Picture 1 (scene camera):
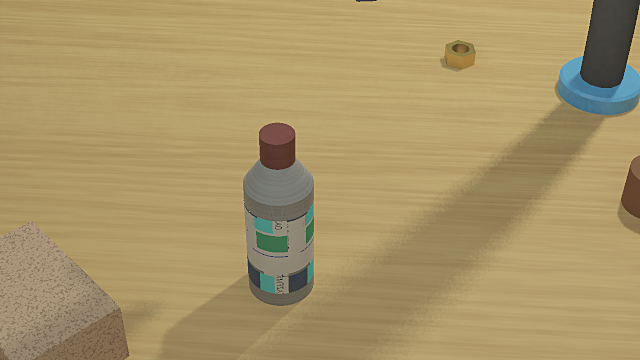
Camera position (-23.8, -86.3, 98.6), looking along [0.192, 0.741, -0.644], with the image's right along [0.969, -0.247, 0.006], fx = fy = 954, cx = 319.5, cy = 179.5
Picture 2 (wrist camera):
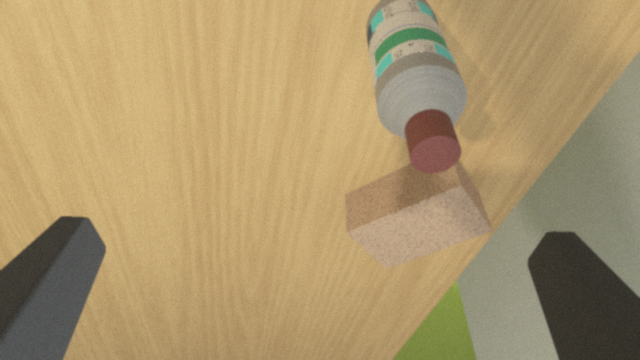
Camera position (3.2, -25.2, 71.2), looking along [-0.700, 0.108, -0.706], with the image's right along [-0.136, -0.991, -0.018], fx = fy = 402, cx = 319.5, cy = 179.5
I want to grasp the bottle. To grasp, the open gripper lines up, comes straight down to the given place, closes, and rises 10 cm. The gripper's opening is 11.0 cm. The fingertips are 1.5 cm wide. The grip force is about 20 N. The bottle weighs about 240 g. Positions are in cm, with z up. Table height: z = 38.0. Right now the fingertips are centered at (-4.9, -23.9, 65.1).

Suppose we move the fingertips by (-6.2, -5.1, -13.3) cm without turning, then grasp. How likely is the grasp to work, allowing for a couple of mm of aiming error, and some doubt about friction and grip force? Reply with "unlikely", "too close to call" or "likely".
likely
